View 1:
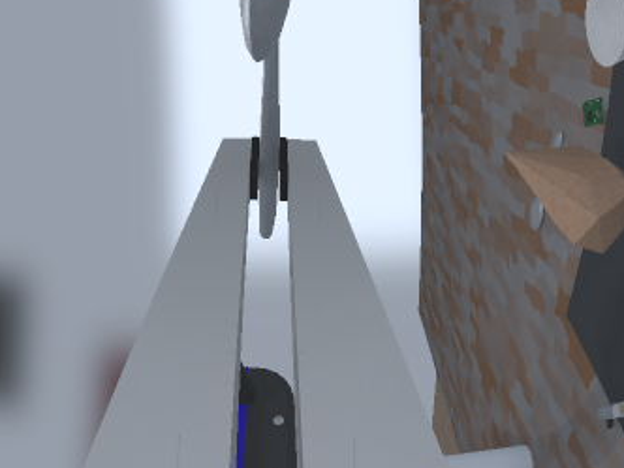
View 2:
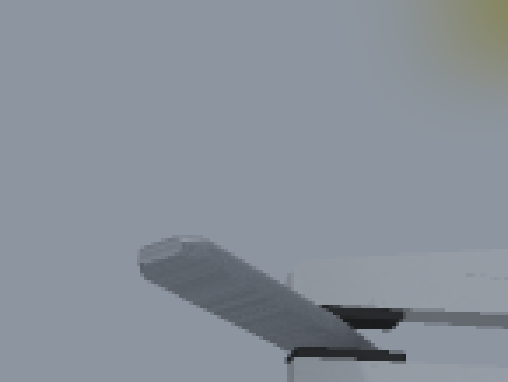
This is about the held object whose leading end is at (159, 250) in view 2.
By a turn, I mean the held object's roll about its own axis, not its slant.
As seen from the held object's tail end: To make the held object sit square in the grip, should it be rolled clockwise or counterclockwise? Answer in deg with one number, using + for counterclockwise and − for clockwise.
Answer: 10.4
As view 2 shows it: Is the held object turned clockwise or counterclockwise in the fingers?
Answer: Counterclockwise
